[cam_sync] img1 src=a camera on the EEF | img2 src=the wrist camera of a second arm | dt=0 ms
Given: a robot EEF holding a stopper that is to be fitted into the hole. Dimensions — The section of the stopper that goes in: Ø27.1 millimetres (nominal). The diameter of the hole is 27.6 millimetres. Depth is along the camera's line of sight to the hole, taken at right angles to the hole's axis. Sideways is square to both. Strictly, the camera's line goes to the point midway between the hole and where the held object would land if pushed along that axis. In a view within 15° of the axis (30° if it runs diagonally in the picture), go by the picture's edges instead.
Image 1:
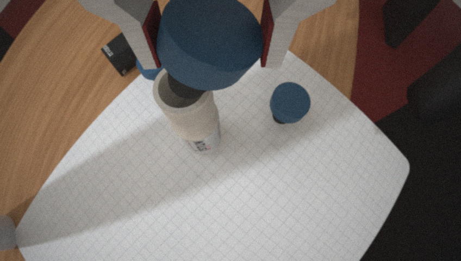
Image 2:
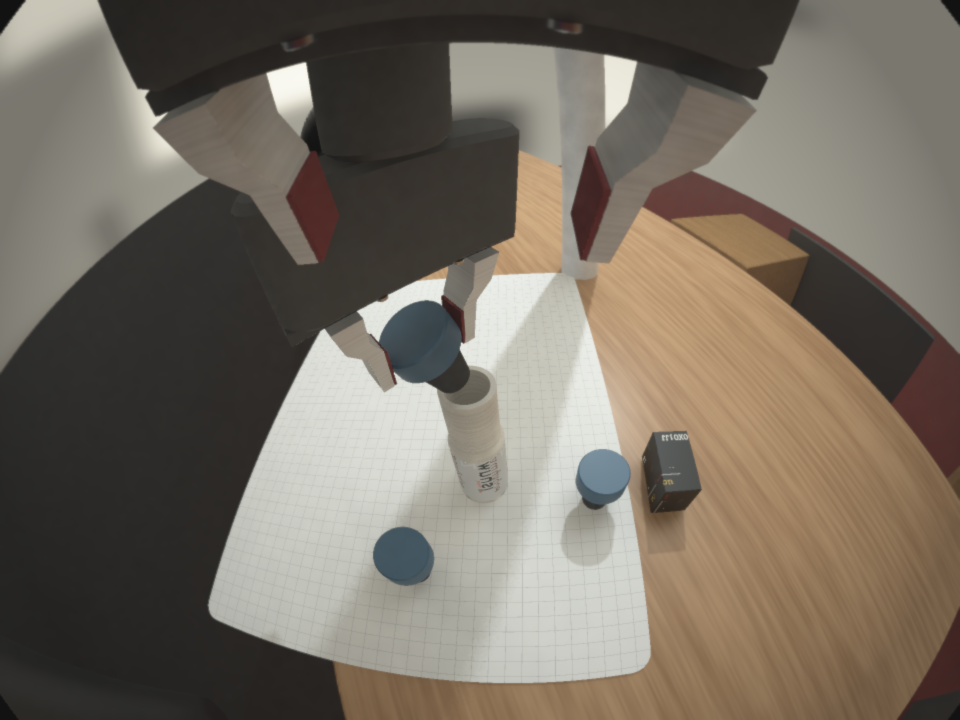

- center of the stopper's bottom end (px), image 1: (187, 80)
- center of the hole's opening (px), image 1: (181, 85)
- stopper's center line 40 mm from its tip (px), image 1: (213, 31)
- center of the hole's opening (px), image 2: (466, 386)
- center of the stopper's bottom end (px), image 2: (452, 376)
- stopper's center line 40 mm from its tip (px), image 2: (415, 336)
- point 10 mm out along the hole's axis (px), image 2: (464, 374)
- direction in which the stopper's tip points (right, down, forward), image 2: [0.38, 0.49, 0.79]
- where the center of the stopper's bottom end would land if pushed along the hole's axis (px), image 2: (455, 389)
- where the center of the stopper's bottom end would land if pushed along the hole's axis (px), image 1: (190, 89)
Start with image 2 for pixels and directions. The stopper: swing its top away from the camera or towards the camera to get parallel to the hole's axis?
away
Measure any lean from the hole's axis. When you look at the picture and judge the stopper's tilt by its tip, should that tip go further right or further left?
The tip should go further left.
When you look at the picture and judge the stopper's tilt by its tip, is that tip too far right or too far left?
The tip is too far right.
